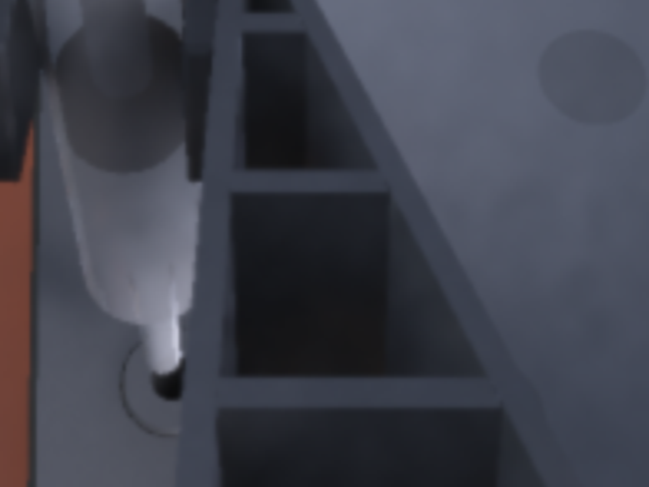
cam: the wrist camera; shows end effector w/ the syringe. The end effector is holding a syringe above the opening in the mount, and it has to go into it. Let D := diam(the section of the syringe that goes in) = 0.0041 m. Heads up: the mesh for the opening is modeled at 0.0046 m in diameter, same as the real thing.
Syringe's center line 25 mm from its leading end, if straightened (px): (145, 232)
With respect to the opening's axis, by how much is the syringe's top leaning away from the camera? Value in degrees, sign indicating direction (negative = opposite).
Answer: -1
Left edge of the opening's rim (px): (151, 382)
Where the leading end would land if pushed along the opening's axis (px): (167, 393)
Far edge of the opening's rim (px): (170, 355)
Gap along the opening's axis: 0.9 cm
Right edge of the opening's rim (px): (196, 373)
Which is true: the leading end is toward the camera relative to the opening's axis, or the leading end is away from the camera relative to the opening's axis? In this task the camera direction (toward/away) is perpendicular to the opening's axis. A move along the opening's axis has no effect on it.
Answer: Toward
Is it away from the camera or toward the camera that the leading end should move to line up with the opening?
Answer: Away
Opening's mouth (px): (173, 377)
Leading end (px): (162, 356)
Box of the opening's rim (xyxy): [150, 355, 196, 400]
